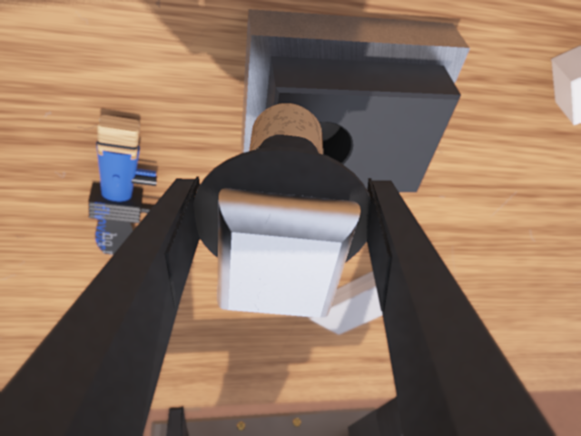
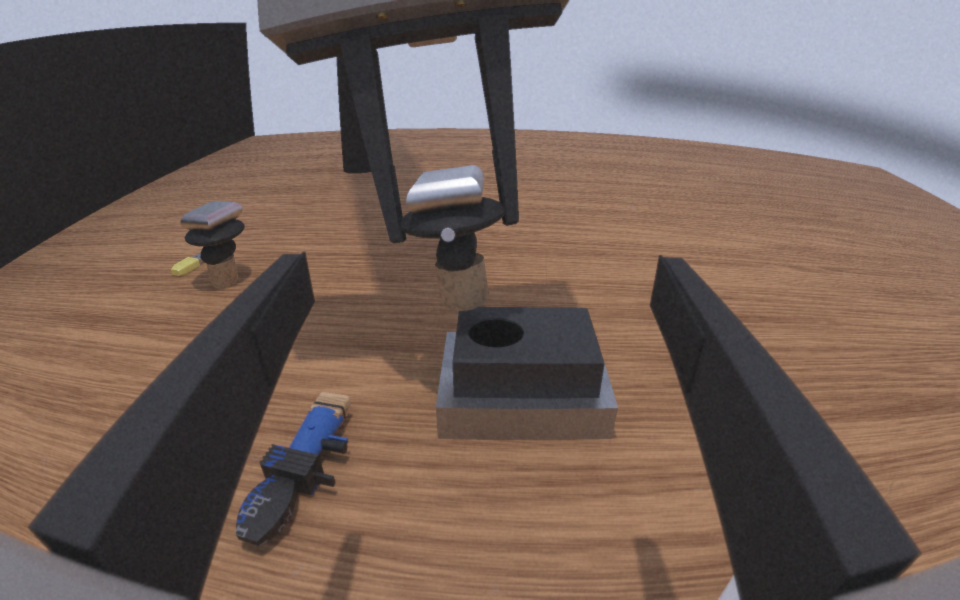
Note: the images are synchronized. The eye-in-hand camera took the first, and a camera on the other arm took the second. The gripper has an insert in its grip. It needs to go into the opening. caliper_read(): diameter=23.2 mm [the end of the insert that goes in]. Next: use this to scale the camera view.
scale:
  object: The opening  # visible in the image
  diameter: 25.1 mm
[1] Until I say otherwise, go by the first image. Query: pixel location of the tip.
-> (286, 130)
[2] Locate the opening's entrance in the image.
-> (318, 150)
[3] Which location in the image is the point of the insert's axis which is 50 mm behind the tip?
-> (282, 240)
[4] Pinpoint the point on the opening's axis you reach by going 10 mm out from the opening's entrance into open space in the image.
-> (322, 168)
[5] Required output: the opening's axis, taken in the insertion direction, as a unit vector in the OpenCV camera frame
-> [-0.11, -0.75, 0.65]
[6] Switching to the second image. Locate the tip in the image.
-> (465, 301)
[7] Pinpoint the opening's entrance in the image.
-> (495, 332)
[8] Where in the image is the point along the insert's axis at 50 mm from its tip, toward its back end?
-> (449, 201)
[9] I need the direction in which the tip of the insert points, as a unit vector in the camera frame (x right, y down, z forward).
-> [0.13, 0.91, 0.40]
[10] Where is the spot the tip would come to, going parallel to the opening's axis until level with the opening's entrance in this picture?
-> (466, 315)
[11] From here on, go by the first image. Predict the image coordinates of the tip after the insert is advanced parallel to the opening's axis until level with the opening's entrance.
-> (284, 115)
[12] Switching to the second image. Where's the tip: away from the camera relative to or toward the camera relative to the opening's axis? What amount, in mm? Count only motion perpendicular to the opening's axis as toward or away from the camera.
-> away, 15.4 mm
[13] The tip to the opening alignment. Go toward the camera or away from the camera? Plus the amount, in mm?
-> toward, 15.4 mm
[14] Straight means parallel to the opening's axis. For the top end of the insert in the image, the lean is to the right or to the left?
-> left
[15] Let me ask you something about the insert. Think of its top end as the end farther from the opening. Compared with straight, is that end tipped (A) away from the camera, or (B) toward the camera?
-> A
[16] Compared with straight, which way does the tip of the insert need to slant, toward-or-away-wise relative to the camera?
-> Away from the camera
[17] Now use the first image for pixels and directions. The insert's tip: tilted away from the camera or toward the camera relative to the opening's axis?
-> away
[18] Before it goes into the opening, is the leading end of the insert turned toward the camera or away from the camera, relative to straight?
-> away
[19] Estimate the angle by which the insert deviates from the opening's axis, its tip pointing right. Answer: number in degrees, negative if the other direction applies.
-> 7
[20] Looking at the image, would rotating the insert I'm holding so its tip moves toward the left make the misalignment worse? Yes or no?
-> No
